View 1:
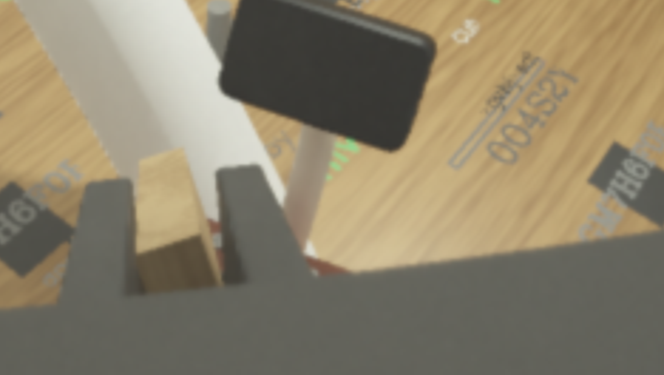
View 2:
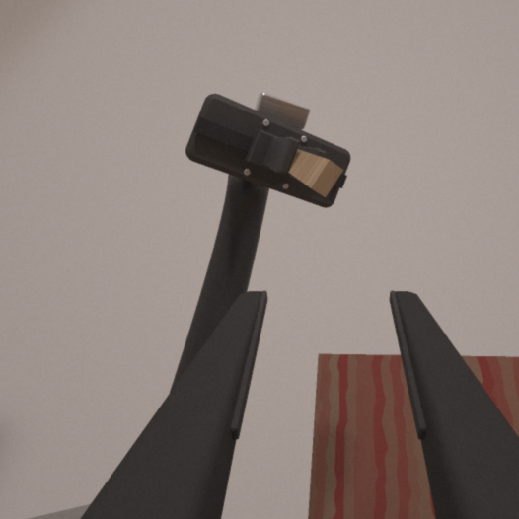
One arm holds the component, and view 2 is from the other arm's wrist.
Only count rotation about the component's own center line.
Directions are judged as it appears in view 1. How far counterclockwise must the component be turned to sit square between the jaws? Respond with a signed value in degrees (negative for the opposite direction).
-12
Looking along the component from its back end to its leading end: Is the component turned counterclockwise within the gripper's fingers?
yes
